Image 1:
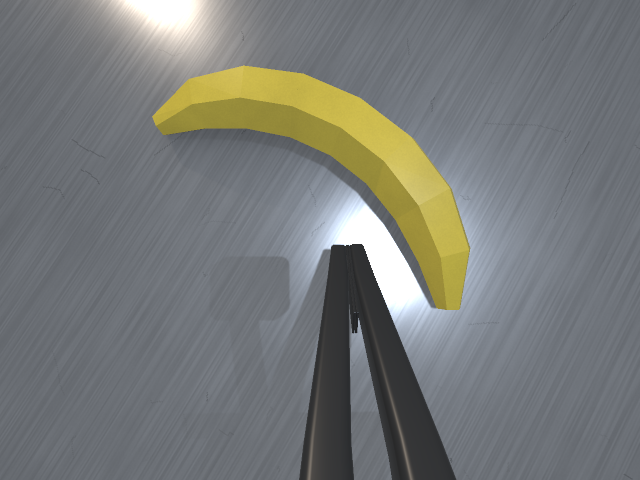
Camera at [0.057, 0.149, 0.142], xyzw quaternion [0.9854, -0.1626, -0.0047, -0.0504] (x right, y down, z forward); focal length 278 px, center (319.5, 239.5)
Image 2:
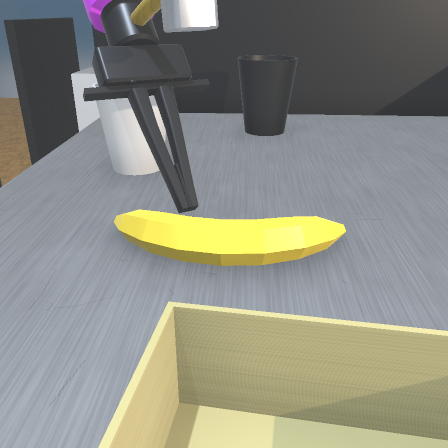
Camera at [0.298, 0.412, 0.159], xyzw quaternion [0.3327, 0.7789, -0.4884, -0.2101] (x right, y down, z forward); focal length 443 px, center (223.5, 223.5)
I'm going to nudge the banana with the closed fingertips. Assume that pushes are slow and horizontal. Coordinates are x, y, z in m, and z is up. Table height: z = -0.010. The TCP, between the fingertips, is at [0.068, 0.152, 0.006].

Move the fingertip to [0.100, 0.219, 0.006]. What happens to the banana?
It slides, and turns counterclockwise by about 25° (seen from above).

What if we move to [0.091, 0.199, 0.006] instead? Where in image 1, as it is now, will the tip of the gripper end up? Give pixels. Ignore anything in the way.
[358, 152]

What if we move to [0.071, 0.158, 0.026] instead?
[351, 234]
